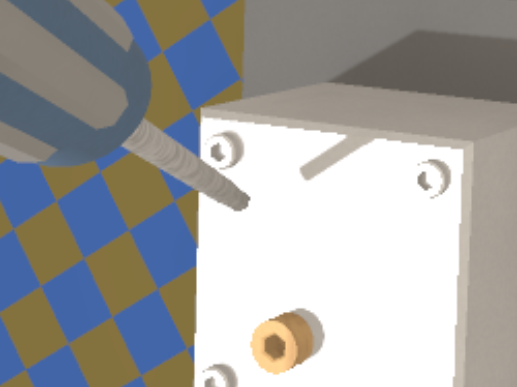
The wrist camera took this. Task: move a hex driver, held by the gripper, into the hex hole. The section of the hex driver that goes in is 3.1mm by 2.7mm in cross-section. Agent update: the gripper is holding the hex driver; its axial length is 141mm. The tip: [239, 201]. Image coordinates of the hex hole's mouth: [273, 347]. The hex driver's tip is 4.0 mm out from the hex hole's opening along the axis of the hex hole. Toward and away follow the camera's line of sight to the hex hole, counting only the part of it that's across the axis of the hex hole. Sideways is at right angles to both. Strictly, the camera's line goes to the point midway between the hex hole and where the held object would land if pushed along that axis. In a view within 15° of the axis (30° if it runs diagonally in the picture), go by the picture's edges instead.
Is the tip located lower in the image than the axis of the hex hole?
no
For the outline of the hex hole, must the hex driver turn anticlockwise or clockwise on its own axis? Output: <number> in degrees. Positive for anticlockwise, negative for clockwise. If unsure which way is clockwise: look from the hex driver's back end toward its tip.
0
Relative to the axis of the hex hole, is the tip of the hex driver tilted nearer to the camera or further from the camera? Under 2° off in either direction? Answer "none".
further
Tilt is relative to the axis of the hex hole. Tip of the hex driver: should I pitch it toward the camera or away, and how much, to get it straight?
Toward, 34°
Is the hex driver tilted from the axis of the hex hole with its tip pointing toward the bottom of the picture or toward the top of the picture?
down
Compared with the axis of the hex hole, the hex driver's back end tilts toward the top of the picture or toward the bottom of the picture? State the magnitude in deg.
up, 6°
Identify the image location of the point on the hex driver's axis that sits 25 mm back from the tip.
[202, 177]
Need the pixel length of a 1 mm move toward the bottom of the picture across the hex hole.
7.2
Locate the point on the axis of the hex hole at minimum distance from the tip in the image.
[254, 357]
